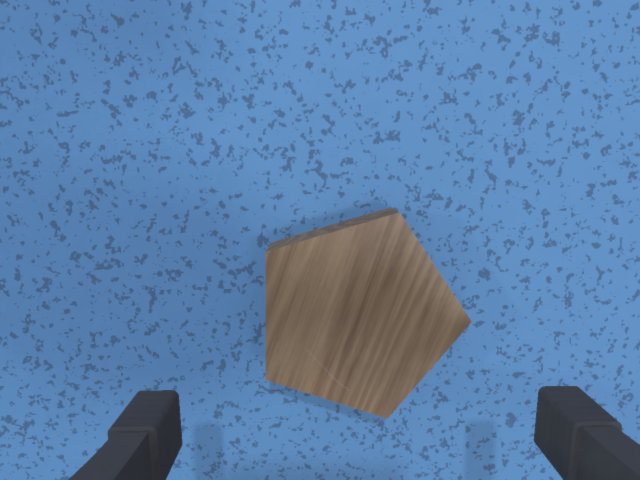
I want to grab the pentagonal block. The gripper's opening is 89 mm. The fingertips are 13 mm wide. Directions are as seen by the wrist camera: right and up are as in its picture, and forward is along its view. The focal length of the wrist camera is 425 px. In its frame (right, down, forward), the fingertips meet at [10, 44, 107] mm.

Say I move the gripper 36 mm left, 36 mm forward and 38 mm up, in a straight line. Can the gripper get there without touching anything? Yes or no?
No

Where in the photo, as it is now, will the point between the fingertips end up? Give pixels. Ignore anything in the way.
[241, 259]

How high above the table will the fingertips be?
6 mm

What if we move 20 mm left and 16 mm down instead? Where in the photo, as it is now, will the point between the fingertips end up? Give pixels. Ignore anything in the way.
[279, 478]

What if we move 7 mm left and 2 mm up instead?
[332, 407]

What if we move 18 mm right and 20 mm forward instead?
[412, 388]
